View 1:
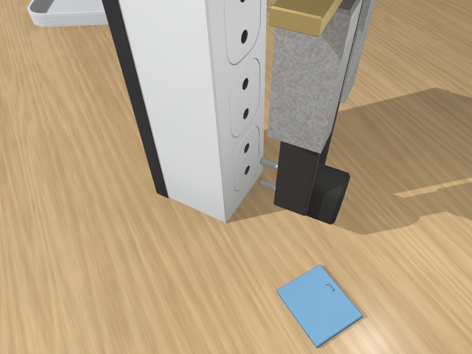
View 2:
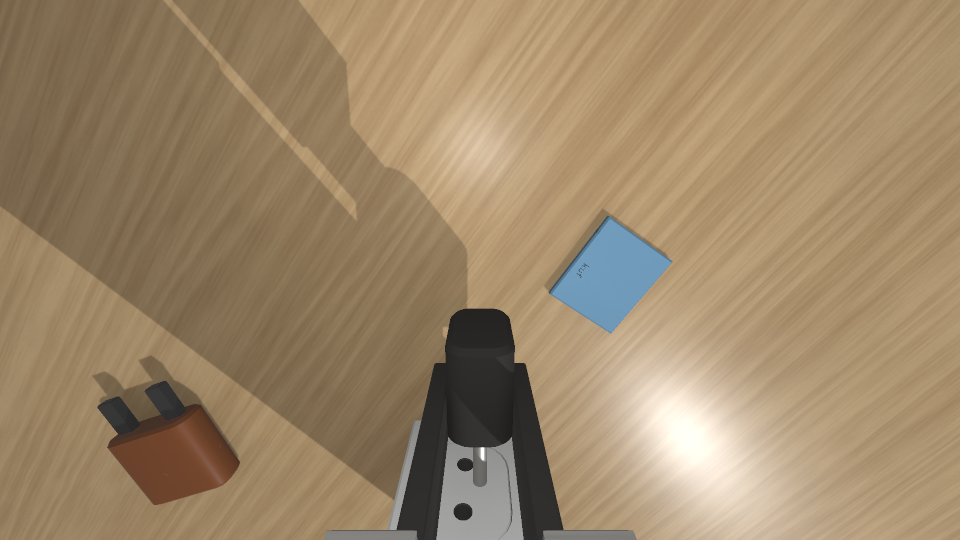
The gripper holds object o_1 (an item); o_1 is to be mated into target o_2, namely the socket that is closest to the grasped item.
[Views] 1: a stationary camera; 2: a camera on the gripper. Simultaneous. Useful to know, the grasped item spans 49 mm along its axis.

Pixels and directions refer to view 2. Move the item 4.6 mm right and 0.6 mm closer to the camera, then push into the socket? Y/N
No. That move goes the wrong way. Tilt the item's back end 4° right, pivoting on its tip. Move the item 4.6 mm left and 0.6 mm closer to the camera. Then push it straight in.
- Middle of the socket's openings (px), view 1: (246, 159)
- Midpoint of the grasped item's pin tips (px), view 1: (260, 171)
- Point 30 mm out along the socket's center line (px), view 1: (292, 177)
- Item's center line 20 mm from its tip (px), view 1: (292, 182)
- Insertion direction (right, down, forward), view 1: [-0.87, -0.35, 0.35]
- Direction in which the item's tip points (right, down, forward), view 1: [-0.90, -0.33, 0.28]
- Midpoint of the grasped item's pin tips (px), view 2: (480, 459)
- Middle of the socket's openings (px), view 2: (464, 486)
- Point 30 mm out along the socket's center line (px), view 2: (469, 414)
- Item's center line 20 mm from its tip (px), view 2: (480, 408)
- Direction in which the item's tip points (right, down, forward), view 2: [0.00, 0.96, 0.27]
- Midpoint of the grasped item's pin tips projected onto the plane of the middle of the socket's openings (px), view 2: (477, 486)
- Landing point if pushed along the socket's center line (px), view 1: (243, 164)
